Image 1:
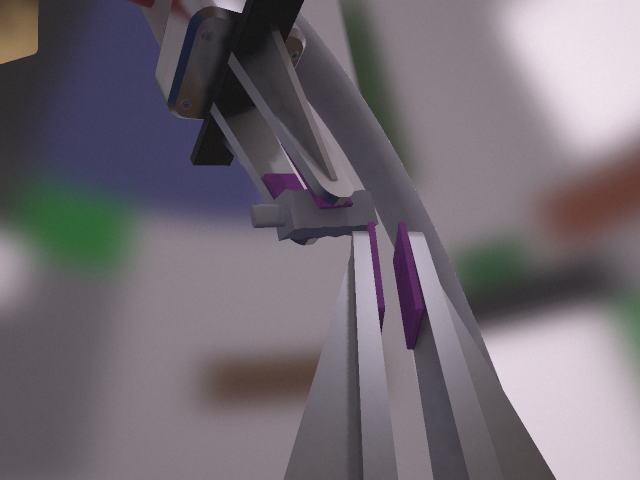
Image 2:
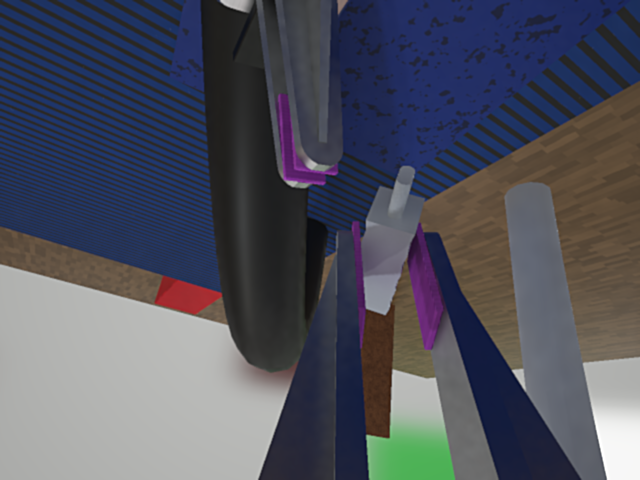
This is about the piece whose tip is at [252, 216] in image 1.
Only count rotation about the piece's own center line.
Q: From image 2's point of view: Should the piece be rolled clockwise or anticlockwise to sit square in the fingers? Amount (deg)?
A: Anticlockwise, 18 degrees
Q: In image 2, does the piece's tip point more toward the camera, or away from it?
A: Toward
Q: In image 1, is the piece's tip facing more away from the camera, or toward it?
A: Toward
